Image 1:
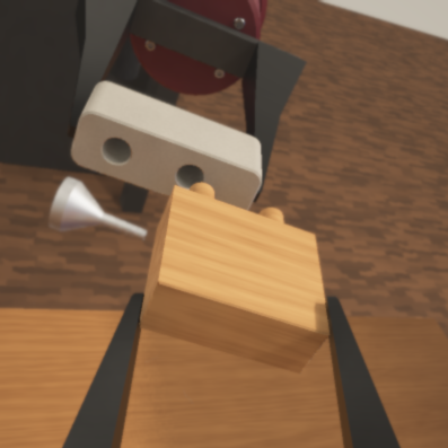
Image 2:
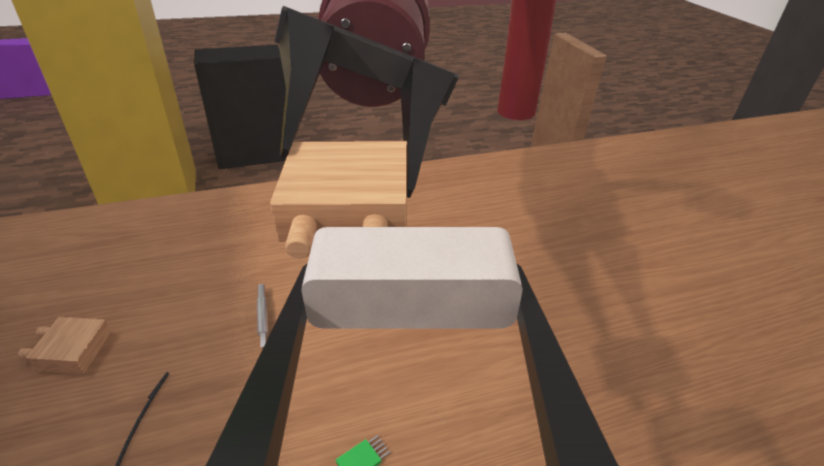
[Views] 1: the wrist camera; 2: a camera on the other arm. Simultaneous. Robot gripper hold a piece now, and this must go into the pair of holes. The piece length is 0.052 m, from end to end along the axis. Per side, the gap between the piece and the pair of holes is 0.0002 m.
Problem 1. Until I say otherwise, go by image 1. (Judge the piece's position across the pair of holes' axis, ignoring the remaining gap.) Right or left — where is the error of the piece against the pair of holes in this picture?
Right

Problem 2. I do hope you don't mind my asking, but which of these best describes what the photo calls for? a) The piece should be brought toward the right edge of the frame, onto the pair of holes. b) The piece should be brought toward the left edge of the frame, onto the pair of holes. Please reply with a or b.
b

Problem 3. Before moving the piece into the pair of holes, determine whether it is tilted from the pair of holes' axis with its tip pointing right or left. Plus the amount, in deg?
0°
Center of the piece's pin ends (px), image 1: (236, 205)
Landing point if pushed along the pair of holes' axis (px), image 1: (236, 199)

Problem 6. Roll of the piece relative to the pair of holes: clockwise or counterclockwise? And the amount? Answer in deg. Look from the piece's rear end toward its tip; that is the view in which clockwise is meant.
0°
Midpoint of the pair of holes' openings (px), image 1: (153, 164)
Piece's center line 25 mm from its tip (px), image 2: (344, 200)
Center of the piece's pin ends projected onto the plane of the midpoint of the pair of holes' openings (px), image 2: (334, 256)
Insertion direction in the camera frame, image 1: [0.02, -0.64, 0.76]
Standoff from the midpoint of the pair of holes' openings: 2.7 mm
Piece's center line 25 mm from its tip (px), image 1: (235, 258)

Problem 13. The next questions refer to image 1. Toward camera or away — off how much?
8.1 mm away from the camera.
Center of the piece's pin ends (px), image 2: (335, 250)
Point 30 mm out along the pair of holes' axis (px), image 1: (139, 225)
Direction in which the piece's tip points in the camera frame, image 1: [0.02, -0.65, 0.76]
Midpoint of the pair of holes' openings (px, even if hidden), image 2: (426, 251)

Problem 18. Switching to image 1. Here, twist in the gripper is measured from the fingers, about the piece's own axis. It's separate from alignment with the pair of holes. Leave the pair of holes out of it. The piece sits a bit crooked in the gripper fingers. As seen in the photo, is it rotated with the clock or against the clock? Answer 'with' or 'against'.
with

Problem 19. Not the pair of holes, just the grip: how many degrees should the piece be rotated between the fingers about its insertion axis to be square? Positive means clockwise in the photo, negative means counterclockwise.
-22°

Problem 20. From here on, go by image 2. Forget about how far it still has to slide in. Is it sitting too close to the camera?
No
